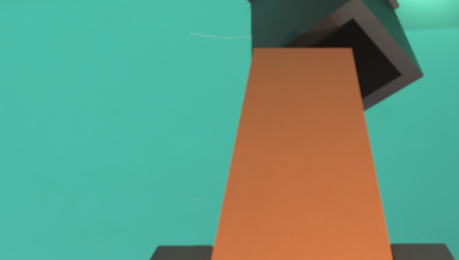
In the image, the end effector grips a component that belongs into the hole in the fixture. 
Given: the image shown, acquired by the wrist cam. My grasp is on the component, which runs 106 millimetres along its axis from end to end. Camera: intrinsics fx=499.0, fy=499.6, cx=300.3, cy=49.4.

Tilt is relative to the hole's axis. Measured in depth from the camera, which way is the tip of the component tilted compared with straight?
Away from the camera

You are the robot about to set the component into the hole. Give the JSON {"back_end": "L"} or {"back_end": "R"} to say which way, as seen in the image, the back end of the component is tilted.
{"back_end": "L"}

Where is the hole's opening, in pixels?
x=340, y=72

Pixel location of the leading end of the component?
x=302, y=88

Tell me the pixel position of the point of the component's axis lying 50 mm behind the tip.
x=302, y=212

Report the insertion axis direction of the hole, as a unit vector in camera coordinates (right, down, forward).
[-0.09, -0.60, 0.80]

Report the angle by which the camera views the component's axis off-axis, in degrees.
31 degrees

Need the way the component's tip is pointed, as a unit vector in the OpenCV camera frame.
[0.00, -0.44, 0.90]

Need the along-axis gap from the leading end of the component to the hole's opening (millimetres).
5.2 mm

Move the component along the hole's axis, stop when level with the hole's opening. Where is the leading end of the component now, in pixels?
x=301, y=76

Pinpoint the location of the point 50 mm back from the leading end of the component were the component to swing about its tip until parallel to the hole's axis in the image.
x=324, y=240
